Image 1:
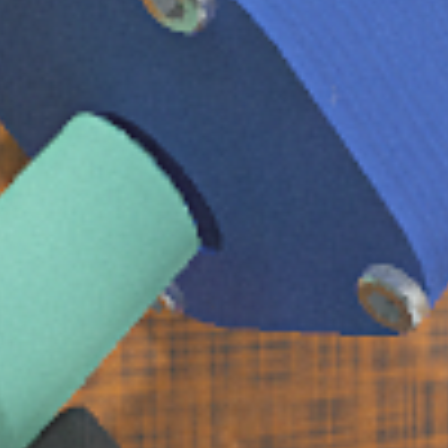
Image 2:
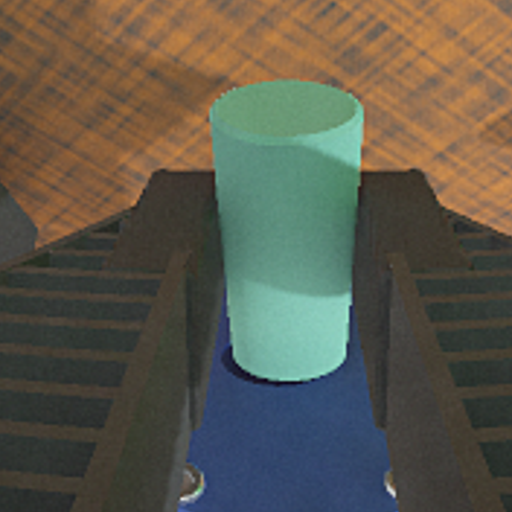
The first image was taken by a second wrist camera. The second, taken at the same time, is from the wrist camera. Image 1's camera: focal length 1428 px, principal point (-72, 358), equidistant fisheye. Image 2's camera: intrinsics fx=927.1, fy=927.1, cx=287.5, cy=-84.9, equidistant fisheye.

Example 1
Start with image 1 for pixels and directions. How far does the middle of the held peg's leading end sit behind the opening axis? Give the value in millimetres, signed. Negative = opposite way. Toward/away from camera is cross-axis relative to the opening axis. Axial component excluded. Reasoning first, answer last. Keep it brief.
Image 1: tip at (141, 180), opening at (159, 184)
Image 2: tip at (289, 354), opening at (278, 356)
Let g be the gap along the axis, d the offset away from image 1's camera, and s the offset to the right in image 1
s ≈ -1.4 mm
In image 1 it looks 0.9 mm out along the axis: 0.9 g + 0.44 d = 0.9
In image 2 it looks 0.4 mm out along the axis: 0.51 g + 0.81 d - 0.29 s = 0.4
Solving: g = 1.4 mm, d = -0.9 mm
Answer: -0.9
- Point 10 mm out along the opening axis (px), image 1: (90, 259)
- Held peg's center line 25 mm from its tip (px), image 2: (288, 258)
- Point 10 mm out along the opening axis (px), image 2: (277, 321)
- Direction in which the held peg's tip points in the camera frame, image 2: [0.01, 0.84, 0.54]
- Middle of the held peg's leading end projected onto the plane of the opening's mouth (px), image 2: (289, 358)
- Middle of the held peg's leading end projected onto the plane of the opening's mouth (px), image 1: (150, 170)
